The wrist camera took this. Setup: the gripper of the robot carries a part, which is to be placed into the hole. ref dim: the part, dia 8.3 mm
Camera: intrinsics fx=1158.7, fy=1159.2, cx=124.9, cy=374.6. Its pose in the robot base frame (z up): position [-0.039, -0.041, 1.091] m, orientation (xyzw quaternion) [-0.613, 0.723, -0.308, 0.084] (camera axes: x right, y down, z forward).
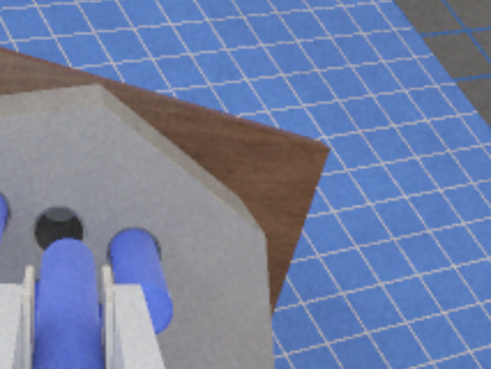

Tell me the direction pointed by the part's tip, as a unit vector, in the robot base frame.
[0.77, -0.30, -0.57]
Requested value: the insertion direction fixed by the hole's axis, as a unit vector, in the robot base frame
[0.77, -0.30, -0.57]
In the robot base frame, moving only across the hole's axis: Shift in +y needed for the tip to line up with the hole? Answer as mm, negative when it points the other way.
+1.4
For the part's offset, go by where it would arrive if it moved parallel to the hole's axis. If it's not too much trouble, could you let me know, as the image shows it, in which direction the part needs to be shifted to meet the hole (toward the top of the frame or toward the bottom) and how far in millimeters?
Toward the bottom of the frame, 2.1 mm
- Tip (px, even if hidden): (68, 263)
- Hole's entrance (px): (59, 233)
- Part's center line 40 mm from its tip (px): (68, 347)
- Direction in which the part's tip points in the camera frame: [-0.05, -0.35, 0.94]
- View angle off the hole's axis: 13 deg
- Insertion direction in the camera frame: [-0.05, -0.35, 0.94]
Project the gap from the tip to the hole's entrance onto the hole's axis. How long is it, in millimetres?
Unclear from nearly end-on: probably 14 to 36 mm. A side view would settle it.
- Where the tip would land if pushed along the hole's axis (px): (68, 222)
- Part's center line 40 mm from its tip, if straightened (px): (68, 347)
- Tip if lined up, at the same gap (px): (57, 277)
